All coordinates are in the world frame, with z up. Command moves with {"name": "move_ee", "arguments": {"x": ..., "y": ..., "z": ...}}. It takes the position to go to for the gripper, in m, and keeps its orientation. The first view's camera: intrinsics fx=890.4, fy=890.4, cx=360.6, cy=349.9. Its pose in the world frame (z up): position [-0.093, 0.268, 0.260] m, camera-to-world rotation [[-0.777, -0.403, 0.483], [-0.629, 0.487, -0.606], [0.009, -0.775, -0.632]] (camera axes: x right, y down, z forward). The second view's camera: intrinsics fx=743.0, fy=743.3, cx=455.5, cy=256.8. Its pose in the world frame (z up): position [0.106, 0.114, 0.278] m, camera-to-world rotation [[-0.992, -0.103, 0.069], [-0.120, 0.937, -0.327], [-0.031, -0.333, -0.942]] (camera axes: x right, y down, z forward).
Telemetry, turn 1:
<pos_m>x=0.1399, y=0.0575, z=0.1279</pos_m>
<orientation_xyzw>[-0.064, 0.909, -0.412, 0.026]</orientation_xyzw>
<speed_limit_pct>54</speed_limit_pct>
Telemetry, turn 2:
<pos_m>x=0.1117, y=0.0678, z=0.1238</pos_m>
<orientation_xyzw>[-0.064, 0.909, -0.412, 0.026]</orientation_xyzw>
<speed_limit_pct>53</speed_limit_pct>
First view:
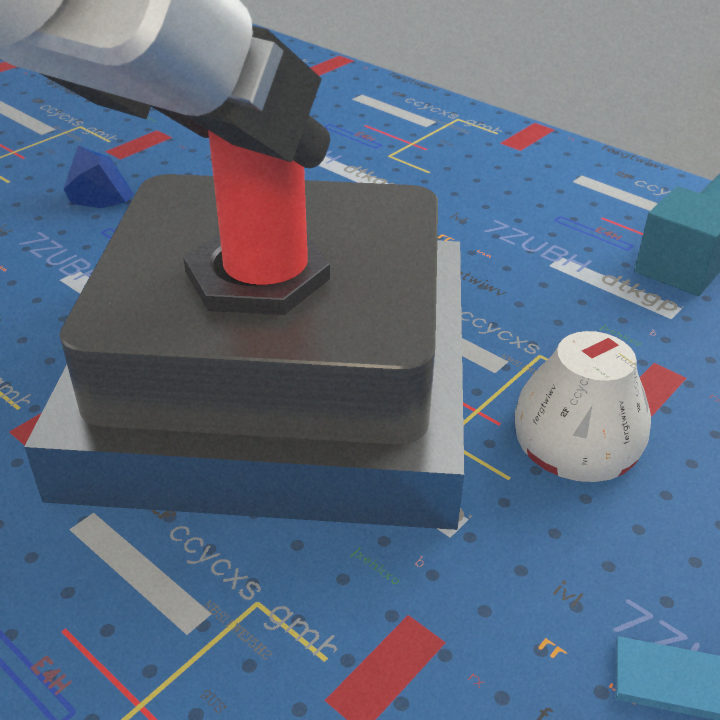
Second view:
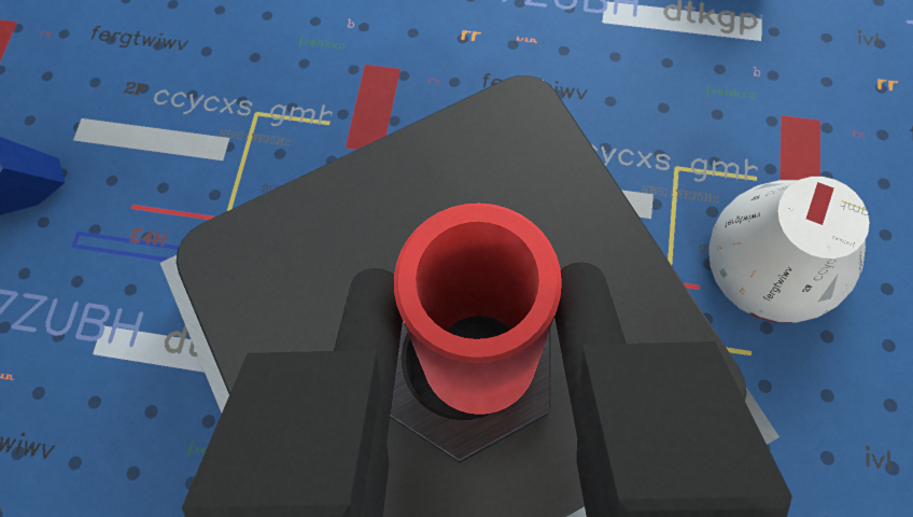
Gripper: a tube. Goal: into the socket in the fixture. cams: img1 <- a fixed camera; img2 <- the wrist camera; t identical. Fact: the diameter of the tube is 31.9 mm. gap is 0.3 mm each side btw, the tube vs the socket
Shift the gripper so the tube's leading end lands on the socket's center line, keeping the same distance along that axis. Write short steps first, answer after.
Now at x=0.1117, y=0.0678, z=0.1238
Move by x=0.0045, y=0.0005, z=0.0000
x: 0.1117 + 0.0045 = 0.1162
y: 0.0678 + 0.0005 = 0.0683
z: 0.1238 + 0.0000 = 0.1238
=> {"name": "move_ee", "arguments": {"x": 0.1162, "y": 0.0683, "z": 0.1238}}
